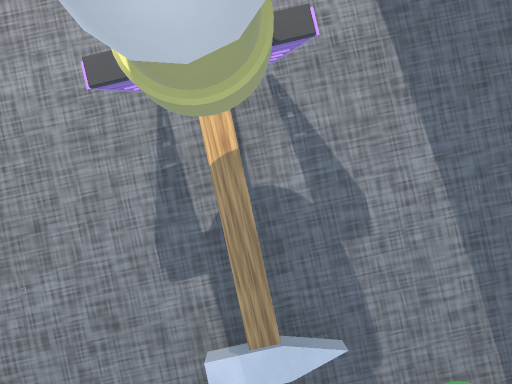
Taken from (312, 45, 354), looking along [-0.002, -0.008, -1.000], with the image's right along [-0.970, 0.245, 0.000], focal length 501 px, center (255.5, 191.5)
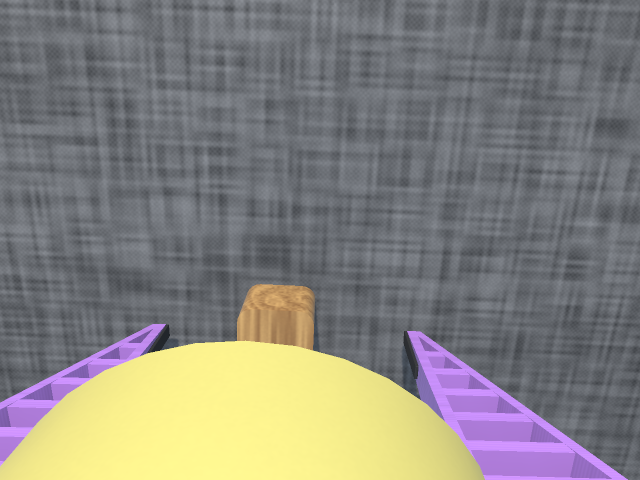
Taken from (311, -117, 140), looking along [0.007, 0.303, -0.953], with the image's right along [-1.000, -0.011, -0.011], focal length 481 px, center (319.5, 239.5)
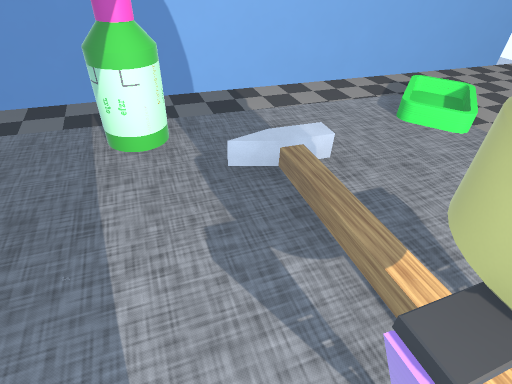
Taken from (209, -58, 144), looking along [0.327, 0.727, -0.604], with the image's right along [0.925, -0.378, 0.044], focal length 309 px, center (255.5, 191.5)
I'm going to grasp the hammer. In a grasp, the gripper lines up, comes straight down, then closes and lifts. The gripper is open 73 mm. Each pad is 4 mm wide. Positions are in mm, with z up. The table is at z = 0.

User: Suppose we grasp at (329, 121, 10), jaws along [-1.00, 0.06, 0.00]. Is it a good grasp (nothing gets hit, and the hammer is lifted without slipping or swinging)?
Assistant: Yes
